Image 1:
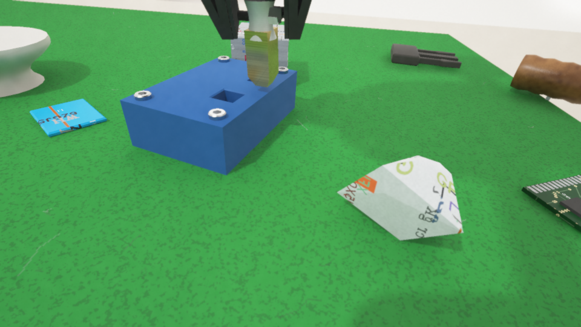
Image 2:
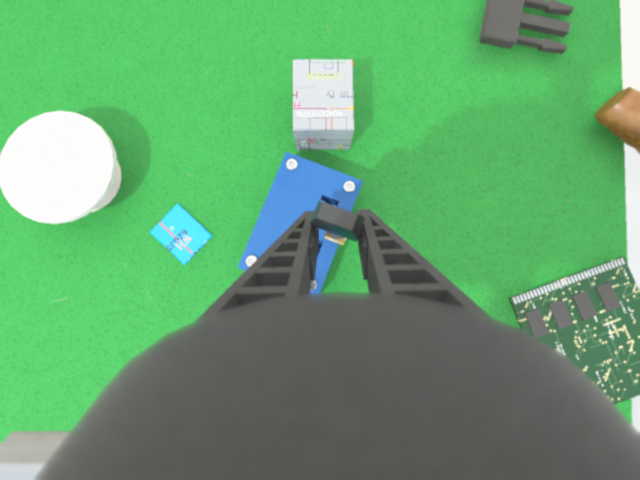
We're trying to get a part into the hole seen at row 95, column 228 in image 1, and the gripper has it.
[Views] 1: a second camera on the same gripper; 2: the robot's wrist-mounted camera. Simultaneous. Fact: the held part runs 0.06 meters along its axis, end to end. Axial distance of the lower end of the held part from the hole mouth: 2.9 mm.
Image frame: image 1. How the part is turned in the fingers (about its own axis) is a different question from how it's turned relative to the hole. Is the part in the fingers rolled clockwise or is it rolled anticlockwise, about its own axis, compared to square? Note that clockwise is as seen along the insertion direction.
clockwise

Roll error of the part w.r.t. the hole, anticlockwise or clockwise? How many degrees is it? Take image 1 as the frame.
1° anticlockwise

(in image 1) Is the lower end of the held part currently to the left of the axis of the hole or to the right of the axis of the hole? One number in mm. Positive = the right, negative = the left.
+14.0

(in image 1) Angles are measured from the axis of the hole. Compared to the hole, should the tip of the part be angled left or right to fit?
Left.

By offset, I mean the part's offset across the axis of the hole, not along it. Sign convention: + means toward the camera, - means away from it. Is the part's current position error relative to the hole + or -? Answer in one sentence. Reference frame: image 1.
The error is -.

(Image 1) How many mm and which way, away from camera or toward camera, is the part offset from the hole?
4.3 mm away from the camera.
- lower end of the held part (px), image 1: (264, 84)
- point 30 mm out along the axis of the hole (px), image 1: (222, 9)
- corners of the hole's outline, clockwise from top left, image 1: (210, 97), (224, 88), (245, 93), (232, 102)
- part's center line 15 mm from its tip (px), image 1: (262, 45)
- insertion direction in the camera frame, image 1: [-0.06, 0.82, 0.57]
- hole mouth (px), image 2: (311, 247)
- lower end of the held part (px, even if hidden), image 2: (337, 234)
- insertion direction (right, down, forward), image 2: [0.00, 0.11, 0.99]
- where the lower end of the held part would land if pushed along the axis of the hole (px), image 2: (337, 234)
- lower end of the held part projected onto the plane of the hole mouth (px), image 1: (264, 91)
